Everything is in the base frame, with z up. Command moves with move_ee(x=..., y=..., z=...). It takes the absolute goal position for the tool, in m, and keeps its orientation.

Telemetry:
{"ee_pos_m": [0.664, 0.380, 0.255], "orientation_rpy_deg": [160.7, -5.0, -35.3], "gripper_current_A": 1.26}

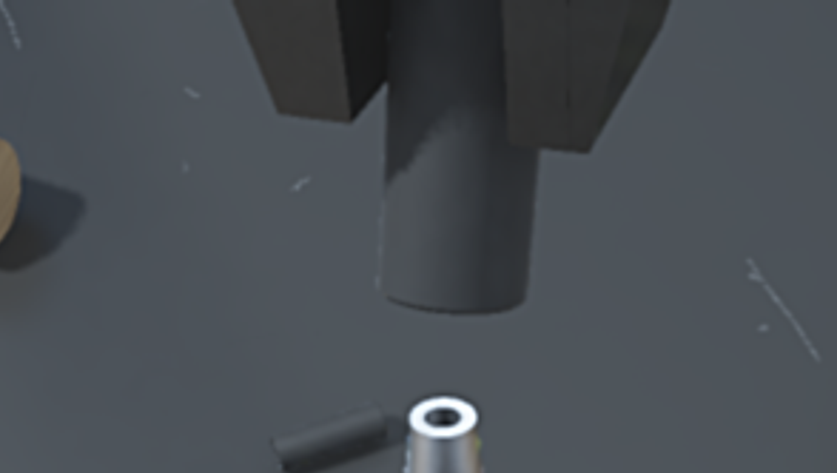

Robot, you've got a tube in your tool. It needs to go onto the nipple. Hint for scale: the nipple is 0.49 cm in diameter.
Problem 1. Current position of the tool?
[0.664, 0.380, 0.255]
